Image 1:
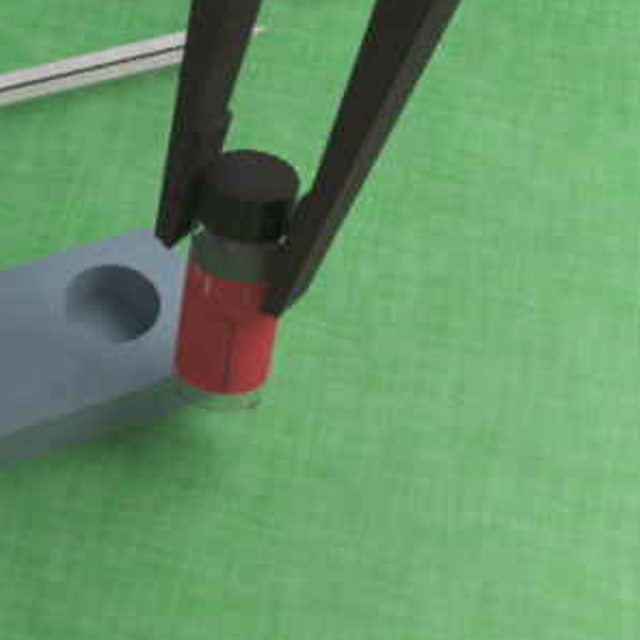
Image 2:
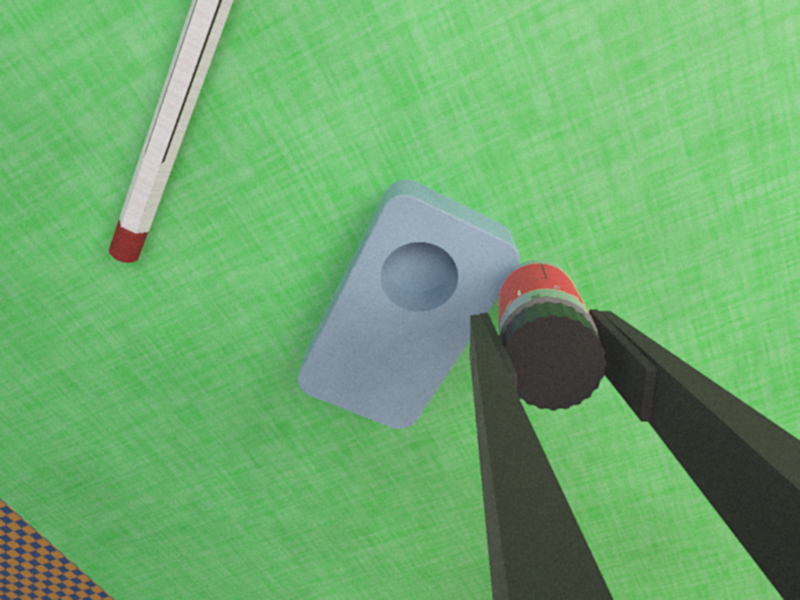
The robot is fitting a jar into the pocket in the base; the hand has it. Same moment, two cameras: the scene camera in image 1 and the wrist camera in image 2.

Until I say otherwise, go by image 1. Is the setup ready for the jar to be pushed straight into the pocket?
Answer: No. Swing the jar's tail end 16° nearer to the camera, pivoting on its leading end. Move the jar 30 mm to the left and 26 mm further from the camera. Then push it straight in.
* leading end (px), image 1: (217, 388)
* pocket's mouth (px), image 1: (111, 303)
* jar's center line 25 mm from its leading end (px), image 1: (230, 310)
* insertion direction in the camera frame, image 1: [-0.05, 0.64, 0.77]
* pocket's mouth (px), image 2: (419, 277)
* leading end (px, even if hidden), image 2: (535, 294)
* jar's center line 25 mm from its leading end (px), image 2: (540, 315)
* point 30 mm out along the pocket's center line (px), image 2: (420, 324)
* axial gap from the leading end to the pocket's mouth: 3 mm
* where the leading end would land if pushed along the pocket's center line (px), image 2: (534, 290)
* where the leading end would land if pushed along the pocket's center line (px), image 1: (216, 395)
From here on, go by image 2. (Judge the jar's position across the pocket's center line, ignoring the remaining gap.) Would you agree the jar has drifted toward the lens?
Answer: No
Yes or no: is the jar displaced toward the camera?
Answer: No
